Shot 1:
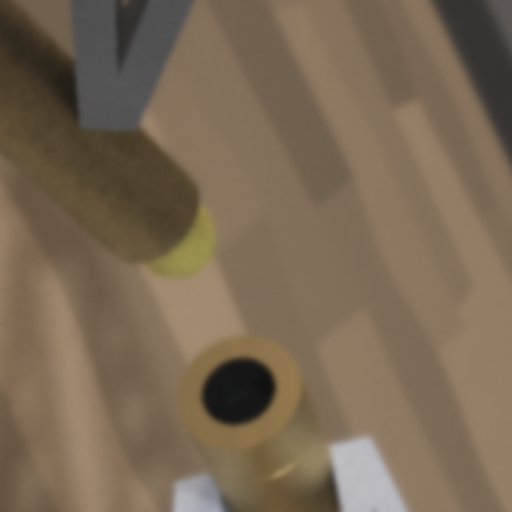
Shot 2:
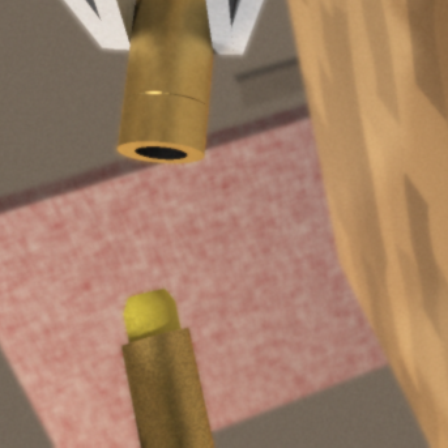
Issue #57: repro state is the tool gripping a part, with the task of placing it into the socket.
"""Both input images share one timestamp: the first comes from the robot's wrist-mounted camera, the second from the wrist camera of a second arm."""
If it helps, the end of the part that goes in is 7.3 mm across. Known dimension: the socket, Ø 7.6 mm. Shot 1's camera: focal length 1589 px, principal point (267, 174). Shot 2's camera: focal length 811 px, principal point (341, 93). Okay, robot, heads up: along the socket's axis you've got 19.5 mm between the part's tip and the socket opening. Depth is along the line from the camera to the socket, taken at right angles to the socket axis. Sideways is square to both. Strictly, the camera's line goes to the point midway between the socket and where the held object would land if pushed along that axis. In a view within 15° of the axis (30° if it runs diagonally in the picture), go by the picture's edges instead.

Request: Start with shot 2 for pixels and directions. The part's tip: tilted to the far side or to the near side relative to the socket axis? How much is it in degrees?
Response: 0°
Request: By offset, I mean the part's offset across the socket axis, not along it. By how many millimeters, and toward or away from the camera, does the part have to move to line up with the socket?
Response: 4 mm toward the camera.
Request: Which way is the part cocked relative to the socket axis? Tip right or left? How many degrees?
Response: left, 17°
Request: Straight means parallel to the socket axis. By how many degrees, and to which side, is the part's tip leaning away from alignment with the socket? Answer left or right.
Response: 17 degrees, left
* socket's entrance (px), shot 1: (238, 390)
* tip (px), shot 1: (190, 251)
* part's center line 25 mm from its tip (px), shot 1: (21, 91)
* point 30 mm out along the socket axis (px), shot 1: (155, 216)
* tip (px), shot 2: (146, 293)
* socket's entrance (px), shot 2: (161, 153)
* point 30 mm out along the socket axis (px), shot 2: (137, 372)
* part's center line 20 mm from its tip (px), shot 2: (176, 441)
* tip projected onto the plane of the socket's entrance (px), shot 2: (160, 159)
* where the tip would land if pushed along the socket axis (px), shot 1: (239, 359)
